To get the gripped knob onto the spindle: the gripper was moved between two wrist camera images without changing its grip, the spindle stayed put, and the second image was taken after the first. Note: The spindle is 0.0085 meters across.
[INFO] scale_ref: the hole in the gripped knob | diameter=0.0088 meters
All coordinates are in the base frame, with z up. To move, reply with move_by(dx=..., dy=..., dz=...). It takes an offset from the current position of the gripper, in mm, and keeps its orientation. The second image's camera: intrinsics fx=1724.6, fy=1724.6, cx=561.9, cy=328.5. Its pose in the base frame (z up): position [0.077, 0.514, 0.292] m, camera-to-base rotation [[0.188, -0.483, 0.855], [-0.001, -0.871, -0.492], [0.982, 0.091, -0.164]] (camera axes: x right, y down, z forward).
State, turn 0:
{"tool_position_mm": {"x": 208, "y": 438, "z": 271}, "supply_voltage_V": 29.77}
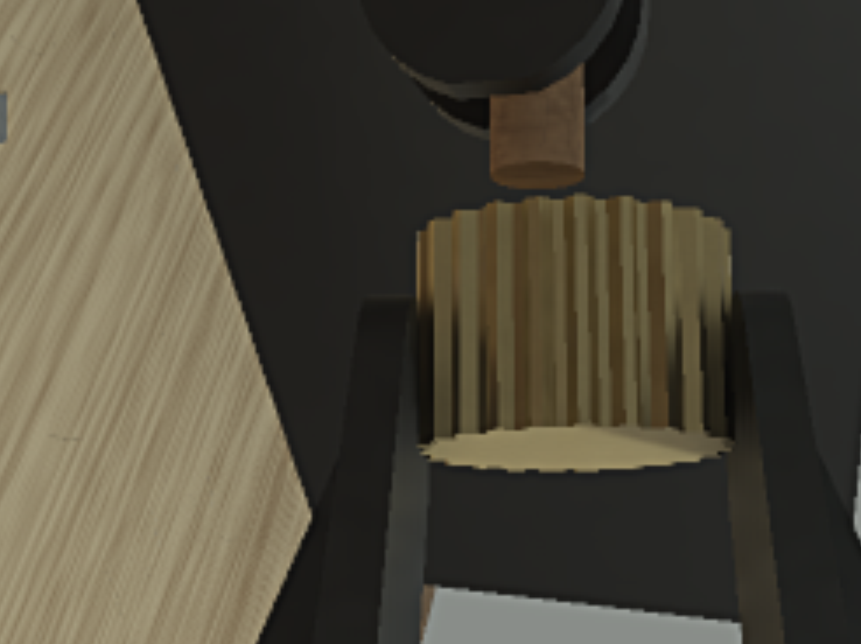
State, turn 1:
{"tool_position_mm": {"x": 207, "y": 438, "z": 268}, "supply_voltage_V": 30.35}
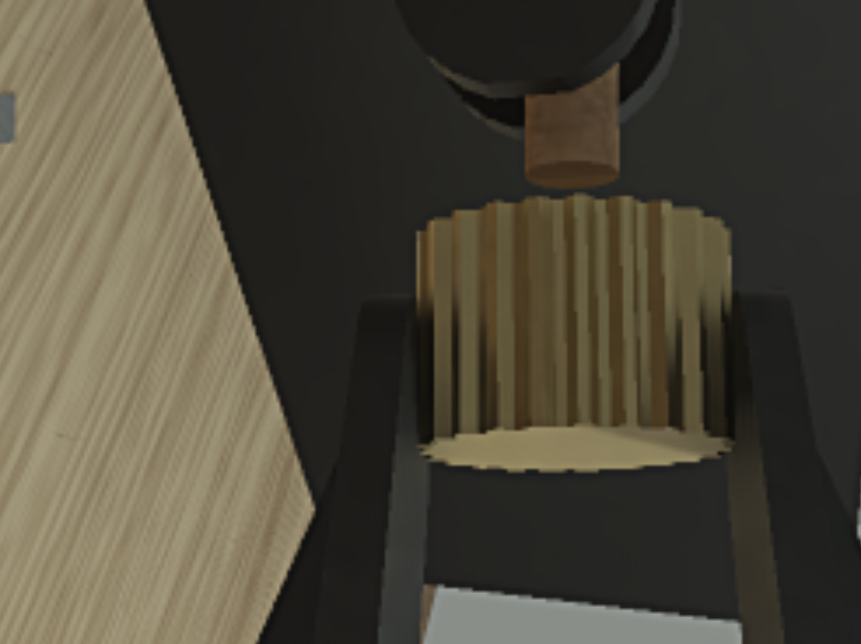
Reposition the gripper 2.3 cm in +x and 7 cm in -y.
move_by(dx=23, dy=-70, dz=0)

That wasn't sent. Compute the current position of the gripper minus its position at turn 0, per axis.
{"x": -1, "y": 0, "z": -3}

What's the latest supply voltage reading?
30.35 V

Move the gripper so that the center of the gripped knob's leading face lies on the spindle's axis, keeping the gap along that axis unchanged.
move_by(dx=0, dy=0, dz=0)
